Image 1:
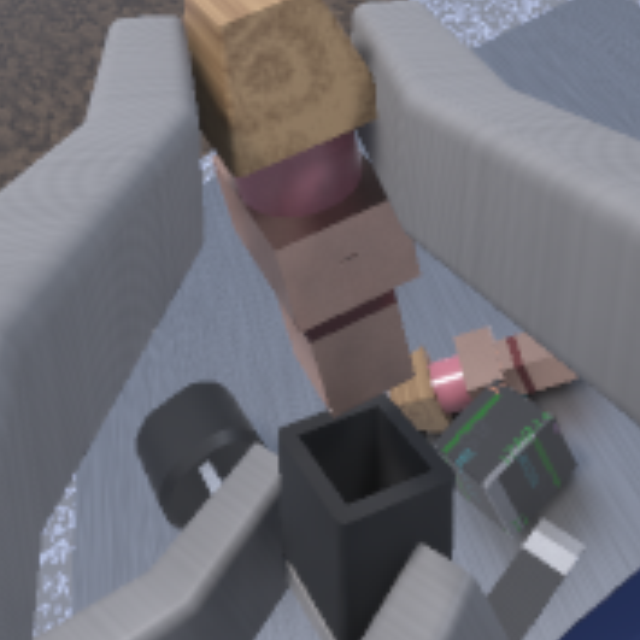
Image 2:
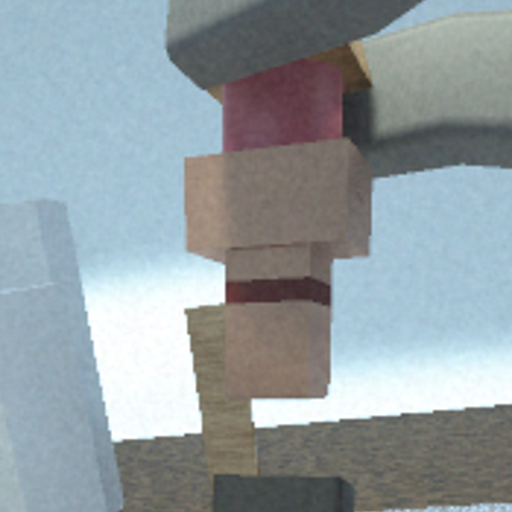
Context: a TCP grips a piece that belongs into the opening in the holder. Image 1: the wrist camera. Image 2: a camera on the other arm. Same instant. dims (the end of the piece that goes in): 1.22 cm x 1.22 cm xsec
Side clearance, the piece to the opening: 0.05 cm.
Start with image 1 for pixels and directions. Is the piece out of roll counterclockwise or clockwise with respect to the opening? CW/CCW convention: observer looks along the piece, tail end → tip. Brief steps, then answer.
Across its tip, its midline runs from [315, 386] to [391, 349]
Matched to the opening, that would run from [317, 389] to [389, 346]
So it's rolled about 5° clockwise
Final answer: clockwise
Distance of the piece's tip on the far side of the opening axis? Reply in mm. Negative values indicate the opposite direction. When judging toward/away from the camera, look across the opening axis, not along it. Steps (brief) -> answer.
Image 1: tip at [354, 367], opening at [363, 452]
Image 2: tip at [279, 398], opening at [288, 482]
Let g be the gap along the axis, d the offset away from image 1's camera, and s the offset to the right in image 1
s ≈ -1.1 mm
In image 1 it looks 10.1 mm out along the axis: 0.72 g + 0.69 d = 10.1
In image 2 it looks 12.4 mm out along the axis: 1.0 g - 0.06 d - 0.07 s = 12.4
Solving: g = 12.4 mm, d = 1.7 mm
Final answer: 1.7
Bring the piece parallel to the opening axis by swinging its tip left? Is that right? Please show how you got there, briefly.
Tip at [354, 367]
50 mm back along its center line: [263, 47]
If it were straight, that would be at [350, 17]
The difference has a component of 84.6 px left
At about 8.64 px/mm, that's 84.6 / 8.64 = 9.8 mm
Its tail end leans asin(9.8 / 50) = 11° that way, so its tip points right
Final answer: yes
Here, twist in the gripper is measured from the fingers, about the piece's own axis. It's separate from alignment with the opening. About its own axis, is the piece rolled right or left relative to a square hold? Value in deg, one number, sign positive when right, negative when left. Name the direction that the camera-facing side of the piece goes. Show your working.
Across its tip, its midline runs from [315, 386] to [391, 349]
Square in the fingers, that would run from [312, 378] to [395, 356]
So it's rolled about 14° right
Final answer: 14
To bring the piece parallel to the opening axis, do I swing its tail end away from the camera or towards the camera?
away
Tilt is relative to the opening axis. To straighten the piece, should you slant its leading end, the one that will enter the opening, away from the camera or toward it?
toward
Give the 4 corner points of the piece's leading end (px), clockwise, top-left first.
[298, 358], [371, 323], [413, 378], [334, 417]
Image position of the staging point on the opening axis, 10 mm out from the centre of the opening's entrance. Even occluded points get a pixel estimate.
[362, 392]
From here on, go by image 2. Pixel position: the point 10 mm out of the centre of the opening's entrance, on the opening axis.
[291, 415]
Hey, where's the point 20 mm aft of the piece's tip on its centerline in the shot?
[280, 255]
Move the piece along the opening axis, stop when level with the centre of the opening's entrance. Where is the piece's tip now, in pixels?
[274, 482]
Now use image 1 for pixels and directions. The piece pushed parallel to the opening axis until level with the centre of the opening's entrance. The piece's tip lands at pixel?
[354, 442]
